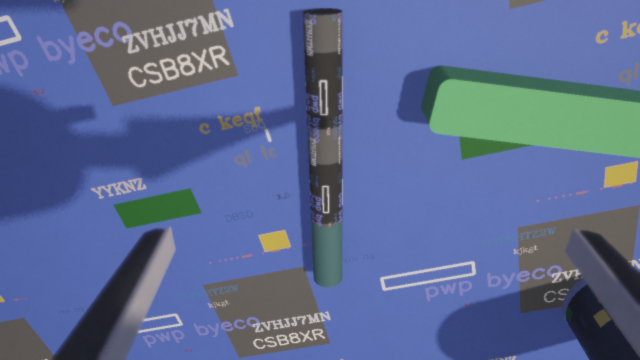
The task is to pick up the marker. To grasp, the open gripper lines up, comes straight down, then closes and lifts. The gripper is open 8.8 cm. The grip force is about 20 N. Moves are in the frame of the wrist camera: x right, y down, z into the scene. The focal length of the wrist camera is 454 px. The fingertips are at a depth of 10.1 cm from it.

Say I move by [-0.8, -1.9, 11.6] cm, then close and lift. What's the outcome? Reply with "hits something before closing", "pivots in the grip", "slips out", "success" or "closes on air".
success
